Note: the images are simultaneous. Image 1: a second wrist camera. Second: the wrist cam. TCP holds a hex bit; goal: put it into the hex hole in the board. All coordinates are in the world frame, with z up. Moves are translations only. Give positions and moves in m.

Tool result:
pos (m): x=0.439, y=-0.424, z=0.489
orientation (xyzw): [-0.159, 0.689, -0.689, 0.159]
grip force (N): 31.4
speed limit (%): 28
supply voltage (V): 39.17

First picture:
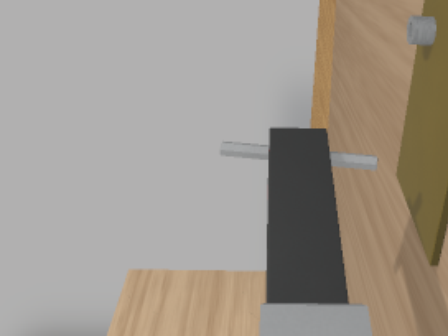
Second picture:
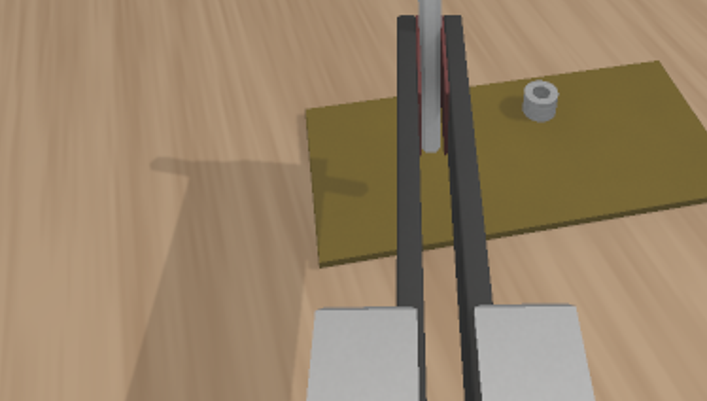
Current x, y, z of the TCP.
x=0.439, y=-0.424, z=0.489
